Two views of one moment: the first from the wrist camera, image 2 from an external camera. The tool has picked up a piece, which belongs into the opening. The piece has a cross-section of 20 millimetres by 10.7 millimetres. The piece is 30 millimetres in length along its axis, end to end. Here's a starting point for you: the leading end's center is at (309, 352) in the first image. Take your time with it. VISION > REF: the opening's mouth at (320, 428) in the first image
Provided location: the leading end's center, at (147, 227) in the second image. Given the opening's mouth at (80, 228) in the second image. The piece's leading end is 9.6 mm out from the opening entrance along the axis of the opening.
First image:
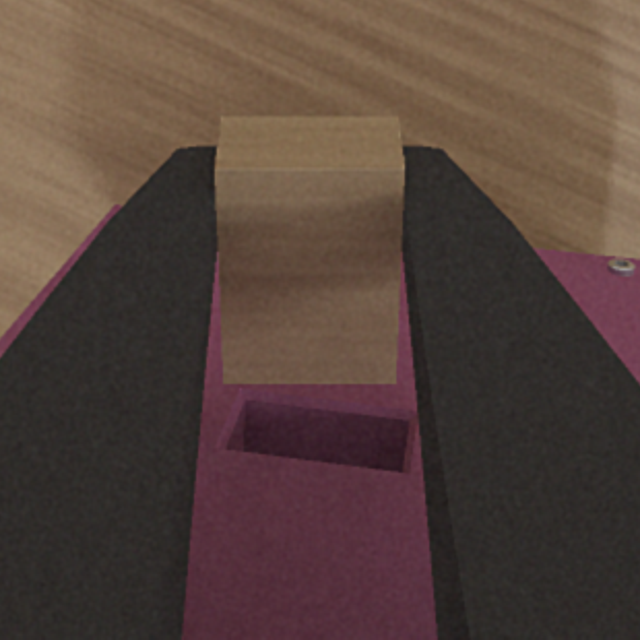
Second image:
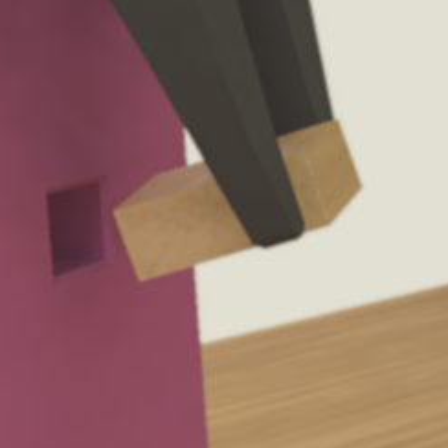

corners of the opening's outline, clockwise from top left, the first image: (245, 393), (410, 413), (402, 468), (224, 444)
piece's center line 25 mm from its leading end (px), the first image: (309, 178)
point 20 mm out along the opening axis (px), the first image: (327, 276)
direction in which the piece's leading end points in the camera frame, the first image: [0.00, 0.89, 0.45]
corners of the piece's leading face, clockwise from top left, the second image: (112, 211), (155, 175), (180, 242), (138, 281)
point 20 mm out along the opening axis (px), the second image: (209, 223)
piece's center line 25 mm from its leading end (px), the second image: (303, 180)
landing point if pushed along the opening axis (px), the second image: (85, 229)
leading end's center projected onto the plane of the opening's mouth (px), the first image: (306, 425)

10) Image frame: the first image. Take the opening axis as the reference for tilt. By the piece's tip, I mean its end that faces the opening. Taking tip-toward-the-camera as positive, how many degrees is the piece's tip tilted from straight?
-13 degrees

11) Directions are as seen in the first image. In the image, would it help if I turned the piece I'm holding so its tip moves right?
No

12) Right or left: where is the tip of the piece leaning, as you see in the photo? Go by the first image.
right

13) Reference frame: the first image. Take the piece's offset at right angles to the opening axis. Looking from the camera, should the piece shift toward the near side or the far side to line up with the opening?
Near side

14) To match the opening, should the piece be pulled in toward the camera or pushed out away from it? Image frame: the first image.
Pulled in

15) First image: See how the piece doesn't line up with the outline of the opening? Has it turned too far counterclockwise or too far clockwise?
counterclockwise

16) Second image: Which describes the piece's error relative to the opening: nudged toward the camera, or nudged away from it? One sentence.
It's nudged away from the camera.
